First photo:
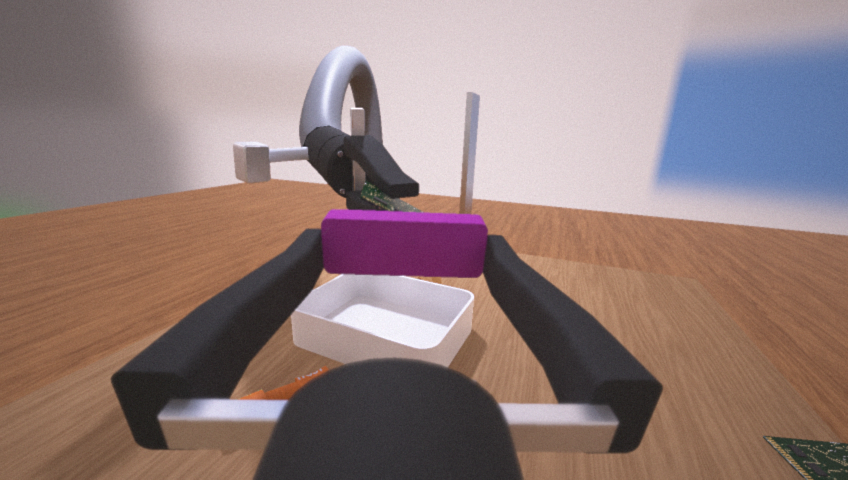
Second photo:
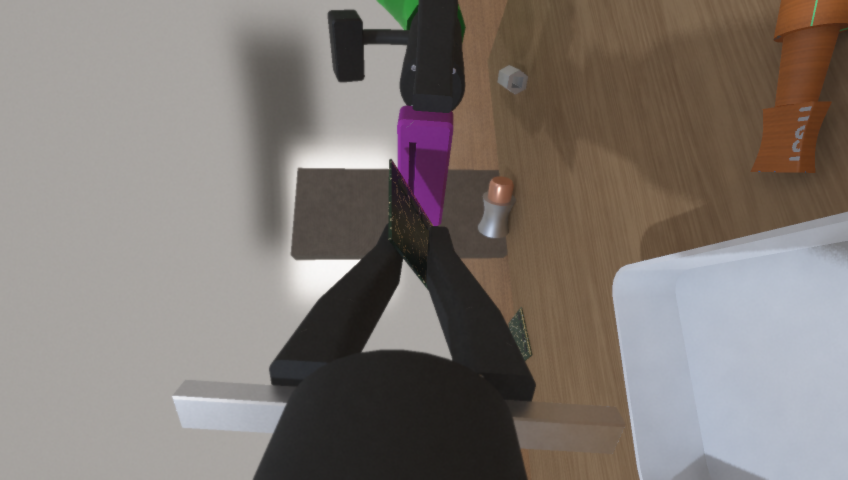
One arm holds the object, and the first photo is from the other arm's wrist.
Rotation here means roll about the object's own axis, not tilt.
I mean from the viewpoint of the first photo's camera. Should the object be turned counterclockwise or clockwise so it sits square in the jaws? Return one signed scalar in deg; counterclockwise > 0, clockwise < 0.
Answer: 28.0
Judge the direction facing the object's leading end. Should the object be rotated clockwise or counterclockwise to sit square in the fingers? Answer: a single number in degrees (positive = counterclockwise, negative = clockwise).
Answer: 28.0
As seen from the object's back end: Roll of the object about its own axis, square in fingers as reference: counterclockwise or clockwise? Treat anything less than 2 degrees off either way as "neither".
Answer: Counterclockwise
